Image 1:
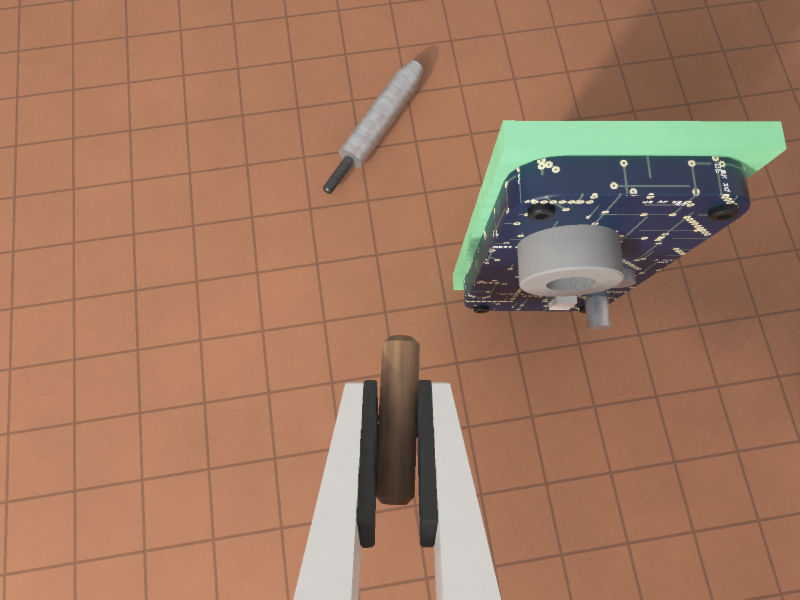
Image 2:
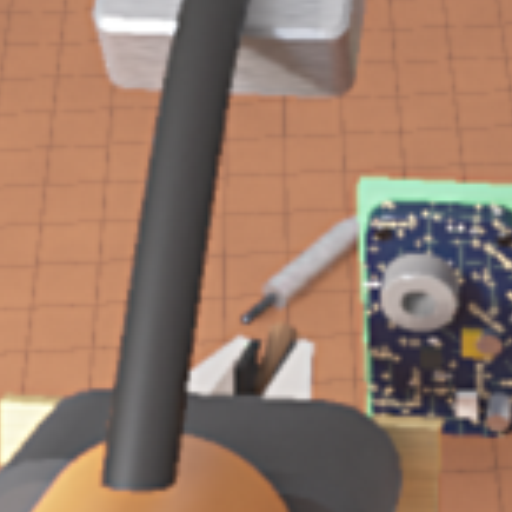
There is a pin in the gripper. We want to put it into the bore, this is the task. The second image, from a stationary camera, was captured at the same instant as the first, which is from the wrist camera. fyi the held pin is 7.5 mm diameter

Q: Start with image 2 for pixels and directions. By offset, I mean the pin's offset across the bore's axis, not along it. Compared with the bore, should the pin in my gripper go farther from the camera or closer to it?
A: It should go closer to the camera.
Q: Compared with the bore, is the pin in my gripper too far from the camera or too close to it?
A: It's too far from the camera.
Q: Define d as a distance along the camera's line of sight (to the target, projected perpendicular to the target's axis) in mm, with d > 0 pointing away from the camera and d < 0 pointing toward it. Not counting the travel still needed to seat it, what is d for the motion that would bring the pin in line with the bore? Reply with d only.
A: -7
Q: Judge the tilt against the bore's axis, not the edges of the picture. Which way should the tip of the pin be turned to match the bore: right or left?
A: Left
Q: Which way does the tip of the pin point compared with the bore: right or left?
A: Right
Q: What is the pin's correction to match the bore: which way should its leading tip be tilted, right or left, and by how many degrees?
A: Left, 3 degrees
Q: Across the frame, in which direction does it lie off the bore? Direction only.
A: left
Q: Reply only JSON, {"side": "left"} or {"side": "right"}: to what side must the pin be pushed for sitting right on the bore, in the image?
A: {"side": "right"}
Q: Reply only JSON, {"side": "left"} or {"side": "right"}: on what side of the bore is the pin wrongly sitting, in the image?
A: {"side": "left"}
